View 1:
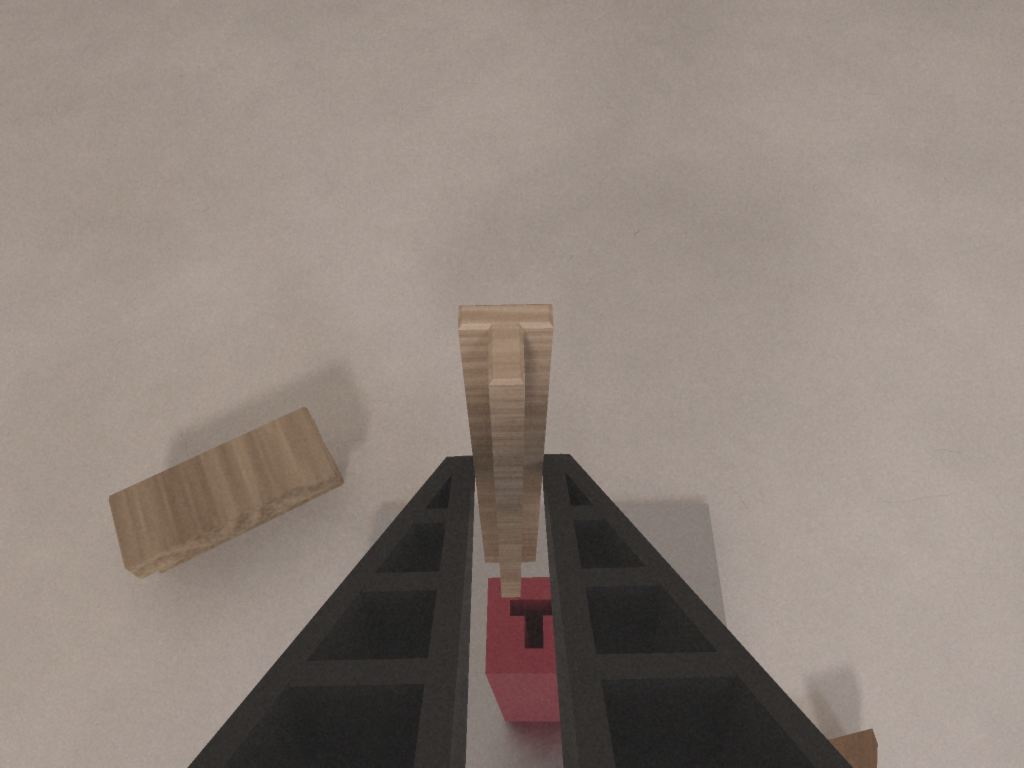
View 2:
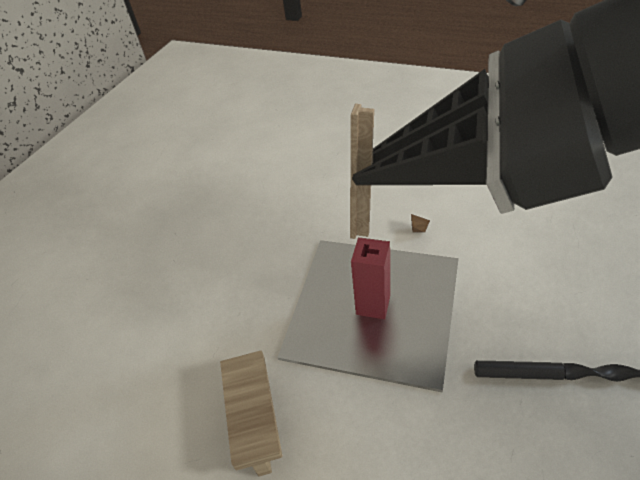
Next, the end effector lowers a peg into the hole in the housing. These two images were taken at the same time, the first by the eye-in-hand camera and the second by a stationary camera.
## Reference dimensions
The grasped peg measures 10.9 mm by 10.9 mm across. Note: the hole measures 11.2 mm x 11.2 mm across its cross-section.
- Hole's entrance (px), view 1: (533, 623)
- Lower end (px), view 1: (510, 572)
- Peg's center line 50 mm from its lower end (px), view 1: (508, 477)
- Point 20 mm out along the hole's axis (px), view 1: (529, 596)
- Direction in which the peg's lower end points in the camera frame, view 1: [0.00, 0.52, 0.86]
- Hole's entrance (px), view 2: (370, 251)
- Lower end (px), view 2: (360, 234)
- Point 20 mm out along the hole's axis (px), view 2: (369, 230)
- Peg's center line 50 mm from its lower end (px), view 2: (361, 169)
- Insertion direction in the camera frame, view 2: [0.11, 0.68, 0.73]
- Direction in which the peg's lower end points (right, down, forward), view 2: [0.04, 0.72, 0.70]
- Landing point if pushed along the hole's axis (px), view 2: (361, 254)
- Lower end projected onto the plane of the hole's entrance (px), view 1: (516, 601)
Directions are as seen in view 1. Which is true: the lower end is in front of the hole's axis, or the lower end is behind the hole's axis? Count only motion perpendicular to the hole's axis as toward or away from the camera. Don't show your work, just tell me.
Behind
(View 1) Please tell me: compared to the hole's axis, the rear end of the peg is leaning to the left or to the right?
Right
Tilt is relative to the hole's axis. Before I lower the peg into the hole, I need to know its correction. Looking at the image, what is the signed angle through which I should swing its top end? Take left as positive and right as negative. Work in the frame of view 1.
3°
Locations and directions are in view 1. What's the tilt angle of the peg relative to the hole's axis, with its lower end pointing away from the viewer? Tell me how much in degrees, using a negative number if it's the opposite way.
4
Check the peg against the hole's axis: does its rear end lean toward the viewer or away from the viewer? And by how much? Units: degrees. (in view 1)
Toward, 4 degrees
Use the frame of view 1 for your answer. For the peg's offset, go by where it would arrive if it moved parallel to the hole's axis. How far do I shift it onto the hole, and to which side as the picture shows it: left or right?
3 mm to the right
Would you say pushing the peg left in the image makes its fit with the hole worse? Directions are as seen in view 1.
Yes
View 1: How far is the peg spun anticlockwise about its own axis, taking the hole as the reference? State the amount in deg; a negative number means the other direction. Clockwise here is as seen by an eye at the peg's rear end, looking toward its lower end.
2
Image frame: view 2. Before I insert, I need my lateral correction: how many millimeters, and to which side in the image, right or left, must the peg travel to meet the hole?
6 mm, right
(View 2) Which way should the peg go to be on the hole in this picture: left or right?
right
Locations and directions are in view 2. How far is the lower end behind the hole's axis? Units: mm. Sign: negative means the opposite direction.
-3
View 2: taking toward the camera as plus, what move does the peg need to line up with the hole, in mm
-3 mm
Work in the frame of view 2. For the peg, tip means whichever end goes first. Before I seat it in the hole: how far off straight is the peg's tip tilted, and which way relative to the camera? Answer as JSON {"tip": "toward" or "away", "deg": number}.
{"tip": "toward", "deg": 3}
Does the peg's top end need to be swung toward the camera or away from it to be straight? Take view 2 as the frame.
The top end needs to be swung toward the camera.
